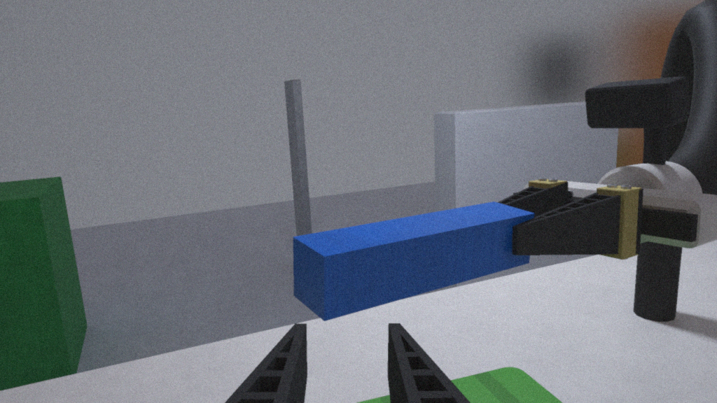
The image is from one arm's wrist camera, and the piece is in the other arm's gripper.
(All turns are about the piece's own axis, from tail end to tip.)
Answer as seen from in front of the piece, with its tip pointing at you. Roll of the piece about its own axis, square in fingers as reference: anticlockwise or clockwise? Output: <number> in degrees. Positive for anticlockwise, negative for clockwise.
-6
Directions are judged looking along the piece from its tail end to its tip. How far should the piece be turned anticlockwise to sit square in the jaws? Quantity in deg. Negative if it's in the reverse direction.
-6
